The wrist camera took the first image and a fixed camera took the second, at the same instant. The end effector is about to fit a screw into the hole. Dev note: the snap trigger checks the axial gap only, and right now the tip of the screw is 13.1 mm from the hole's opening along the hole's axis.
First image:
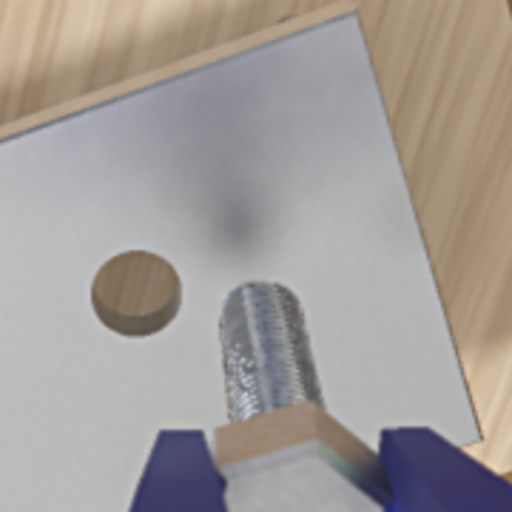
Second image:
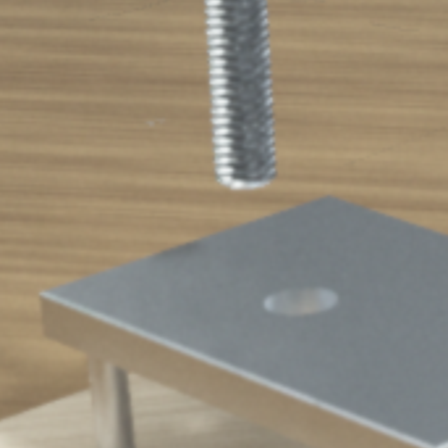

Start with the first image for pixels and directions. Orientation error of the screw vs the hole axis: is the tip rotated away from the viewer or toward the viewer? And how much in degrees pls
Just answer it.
toward, 1°
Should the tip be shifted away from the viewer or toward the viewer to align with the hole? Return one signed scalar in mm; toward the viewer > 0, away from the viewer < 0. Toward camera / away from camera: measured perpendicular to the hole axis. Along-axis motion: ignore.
-1
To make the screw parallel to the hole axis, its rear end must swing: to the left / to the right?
right
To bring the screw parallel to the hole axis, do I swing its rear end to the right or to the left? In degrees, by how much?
right, 2°
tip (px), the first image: (261, 317)
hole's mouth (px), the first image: (136, 294)
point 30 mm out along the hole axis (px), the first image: (143, 415)
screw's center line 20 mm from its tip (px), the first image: (275, 409)
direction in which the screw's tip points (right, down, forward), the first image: [0.07, -0.43, 0.90]
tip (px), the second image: (245, 178)
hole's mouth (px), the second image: (301, 301)
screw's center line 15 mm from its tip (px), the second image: (239, 64)
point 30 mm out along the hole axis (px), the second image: (281, 69)
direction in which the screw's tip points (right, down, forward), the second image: [0.02, 0.91, 0.41]
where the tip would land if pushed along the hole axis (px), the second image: (254, 276)
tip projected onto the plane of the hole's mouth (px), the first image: (249, 271)
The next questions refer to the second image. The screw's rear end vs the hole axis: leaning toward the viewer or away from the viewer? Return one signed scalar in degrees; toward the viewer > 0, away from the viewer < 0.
1
